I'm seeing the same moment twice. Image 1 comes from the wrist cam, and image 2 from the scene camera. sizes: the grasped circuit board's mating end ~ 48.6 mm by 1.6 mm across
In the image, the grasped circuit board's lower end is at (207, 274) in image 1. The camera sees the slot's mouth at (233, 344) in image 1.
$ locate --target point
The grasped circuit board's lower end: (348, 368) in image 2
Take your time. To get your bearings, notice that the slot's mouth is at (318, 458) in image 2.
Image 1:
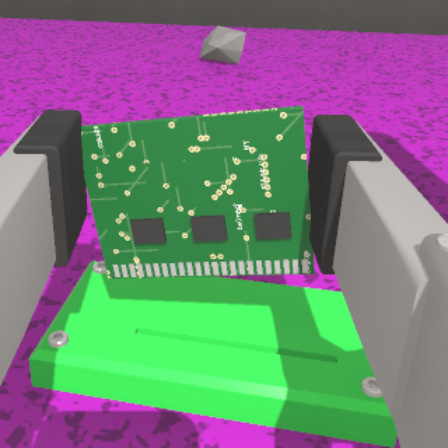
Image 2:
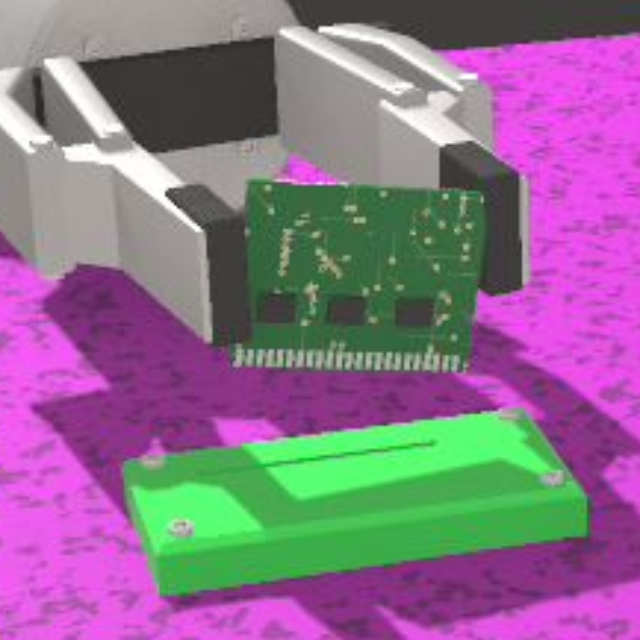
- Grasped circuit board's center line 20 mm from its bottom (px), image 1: (195, 197)
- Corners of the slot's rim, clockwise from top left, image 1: (136, 327), (336, 356), (337, 362), (134, 333)
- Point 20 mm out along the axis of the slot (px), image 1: (237, 275)
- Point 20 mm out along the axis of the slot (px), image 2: (313, 367)
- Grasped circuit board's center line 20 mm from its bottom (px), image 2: (360, 275)
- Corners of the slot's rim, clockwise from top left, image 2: (195, 472), (435, 440), (438, 444), (197, 476)
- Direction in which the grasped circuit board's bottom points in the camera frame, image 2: [-0.17, 0.92, 0.34]
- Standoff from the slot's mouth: 19.0 mm
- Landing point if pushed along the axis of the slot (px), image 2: (352, 454)
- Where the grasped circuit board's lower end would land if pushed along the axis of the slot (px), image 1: (205, 339)
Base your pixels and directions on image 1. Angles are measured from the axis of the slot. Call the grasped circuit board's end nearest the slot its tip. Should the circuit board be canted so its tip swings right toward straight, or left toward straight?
Left
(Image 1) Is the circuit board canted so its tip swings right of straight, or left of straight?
Right
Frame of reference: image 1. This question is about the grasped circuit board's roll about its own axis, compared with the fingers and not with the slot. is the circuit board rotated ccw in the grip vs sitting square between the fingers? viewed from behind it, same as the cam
no
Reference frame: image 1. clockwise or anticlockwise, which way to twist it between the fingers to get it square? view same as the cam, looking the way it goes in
anticlockwise
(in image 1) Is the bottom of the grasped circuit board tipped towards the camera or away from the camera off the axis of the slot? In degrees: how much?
0 deg
